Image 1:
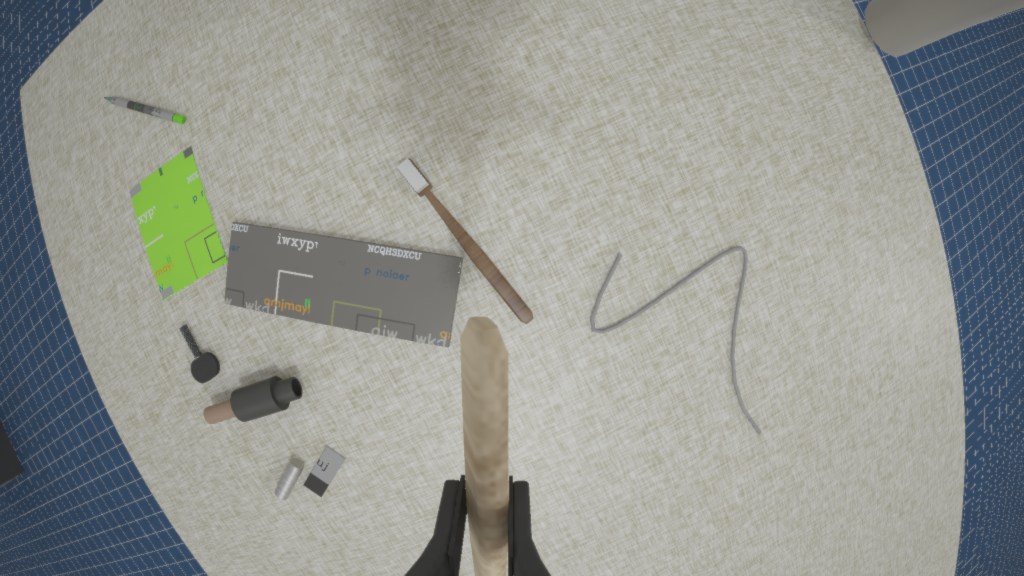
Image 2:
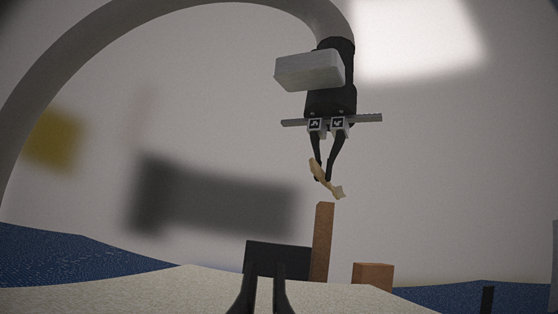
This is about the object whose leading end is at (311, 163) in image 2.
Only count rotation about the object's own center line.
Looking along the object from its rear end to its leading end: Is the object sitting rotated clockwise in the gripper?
Yes
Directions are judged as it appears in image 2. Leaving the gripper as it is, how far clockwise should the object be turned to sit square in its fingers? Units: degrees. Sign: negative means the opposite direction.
17
